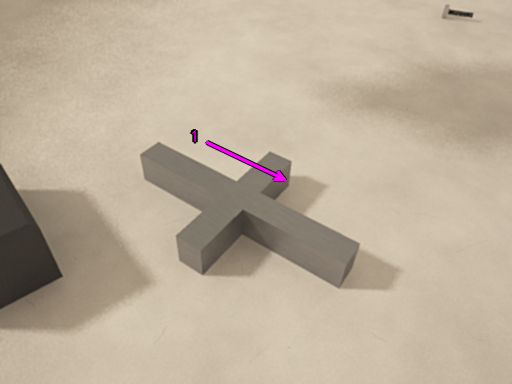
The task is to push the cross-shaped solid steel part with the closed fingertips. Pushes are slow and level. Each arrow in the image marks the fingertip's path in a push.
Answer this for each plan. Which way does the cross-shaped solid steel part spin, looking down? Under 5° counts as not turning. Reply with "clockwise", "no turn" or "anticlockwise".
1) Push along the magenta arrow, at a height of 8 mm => clockwise
